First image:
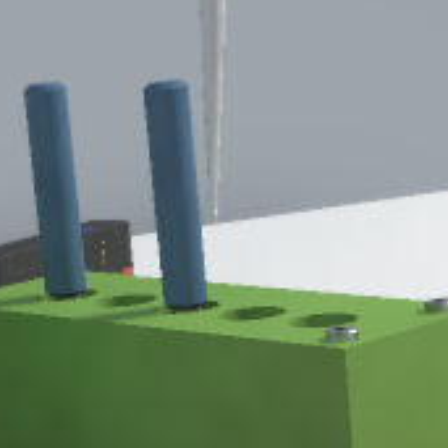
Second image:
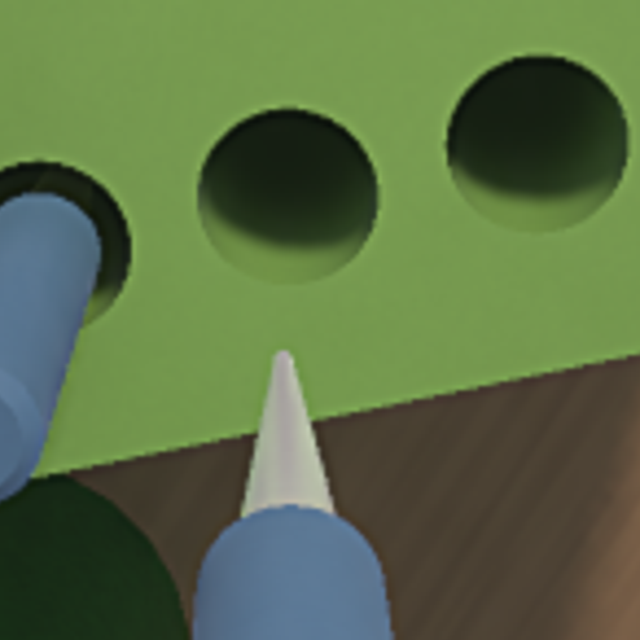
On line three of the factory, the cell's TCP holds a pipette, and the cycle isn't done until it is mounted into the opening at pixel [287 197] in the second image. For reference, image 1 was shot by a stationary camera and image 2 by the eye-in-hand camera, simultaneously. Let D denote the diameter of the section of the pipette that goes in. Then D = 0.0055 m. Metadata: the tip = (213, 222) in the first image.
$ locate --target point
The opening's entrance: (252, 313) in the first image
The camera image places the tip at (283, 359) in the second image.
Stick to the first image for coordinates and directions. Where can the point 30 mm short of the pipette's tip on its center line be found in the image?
(212, 46)
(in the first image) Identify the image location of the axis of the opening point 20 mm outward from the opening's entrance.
(242, 200)
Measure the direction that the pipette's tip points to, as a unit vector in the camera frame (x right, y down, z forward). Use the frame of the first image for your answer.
[0.01, 0.98, 0.18]
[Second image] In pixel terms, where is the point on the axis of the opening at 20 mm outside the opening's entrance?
(284, 274)
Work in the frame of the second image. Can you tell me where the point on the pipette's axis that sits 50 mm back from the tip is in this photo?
(290, 596)
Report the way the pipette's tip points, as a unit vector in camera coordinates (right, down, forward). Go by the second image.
[0.00, -0.14, 0.99]
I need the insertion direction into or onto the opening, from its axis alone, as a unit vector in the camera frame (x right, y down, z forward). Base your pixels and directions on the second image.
[0.02, -0.23, 0.97]
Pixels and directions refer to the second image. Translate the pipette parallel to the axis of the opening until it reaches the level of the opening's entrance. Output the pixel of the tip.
(286, 287)
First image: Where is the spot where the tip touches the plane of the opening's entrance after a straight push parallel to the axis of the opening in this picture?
(221, 319)
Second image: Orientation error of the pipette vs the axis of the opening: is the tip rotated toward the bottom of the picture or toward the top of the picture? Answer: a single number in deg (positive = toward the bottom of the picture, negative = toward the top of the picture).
+5
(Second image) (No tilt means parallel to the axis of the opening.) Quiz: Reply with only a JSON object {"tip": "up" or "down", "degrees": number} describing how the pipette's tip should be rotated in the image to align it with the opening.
{"tip": "up", "degrees": 5}
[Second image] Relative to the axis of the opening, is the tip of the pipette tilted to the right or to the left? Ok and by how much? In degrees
Left, 1 degree
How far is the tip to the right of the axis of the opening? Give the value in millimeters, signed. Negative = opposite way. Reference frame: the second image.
-0.1
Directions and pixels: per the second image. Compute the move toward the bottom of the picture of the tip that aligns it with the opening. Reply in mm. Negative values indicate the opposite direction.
-6.2
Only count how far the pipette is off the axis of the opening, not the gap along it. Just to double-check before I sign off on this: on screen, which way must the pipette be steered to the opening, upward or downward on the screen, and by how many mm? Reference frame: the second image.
Upward, 6.2 mm
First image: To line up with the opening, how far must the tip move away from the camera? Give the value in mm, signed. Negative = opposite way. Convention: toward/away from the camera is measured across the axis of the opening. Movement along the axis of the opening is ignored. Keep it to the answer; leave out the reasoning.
+3.1
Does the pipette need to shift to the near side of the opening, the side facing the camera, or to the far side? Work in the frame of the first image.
far
